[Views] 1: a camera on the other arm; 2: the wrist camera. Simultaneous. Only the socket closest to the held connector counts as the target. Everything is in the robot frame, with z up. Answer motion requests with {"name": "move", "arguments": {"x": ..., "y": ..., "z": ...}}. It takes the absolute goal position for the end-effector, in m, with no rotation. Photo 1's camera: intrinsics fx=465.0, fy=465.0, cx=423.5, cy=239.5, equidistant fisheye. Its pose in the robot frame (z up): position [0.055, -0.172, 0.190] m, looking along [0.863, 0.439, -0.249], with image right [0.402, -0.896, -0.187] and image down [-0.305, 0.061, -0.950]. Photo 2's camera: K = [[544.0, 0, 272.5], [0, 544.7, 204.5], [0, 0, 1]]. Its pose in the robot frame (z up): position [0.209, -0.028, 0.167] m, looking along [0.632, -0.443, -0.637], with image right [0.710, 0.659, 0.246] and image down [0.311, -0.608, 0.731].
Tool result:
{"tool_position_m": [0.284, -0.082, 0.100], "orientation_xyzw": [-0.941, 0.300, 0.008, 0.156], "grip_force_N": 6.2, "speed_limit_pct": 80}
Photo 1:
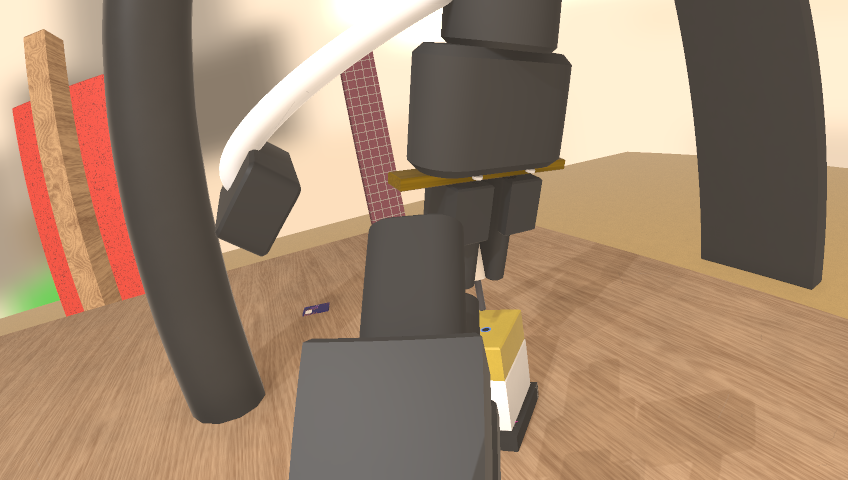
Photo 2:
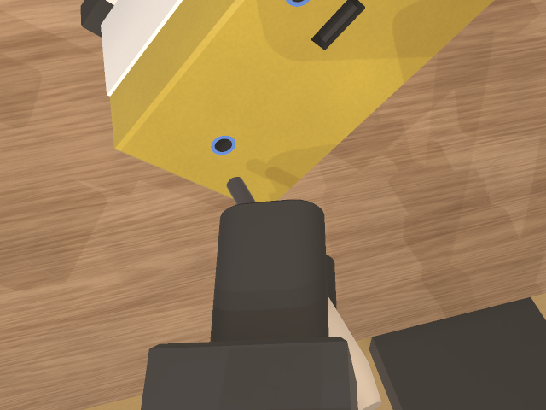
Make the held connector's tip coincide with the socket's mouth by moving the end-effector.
{"name": "move", "arguments": {"x": 0.284, "y": -0.082, "z": 0.088}}

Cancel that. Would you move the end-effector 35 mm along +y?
{"name": "move", "arguments": {"x": 0.284, "y": -0.047, "z": 0.100}}
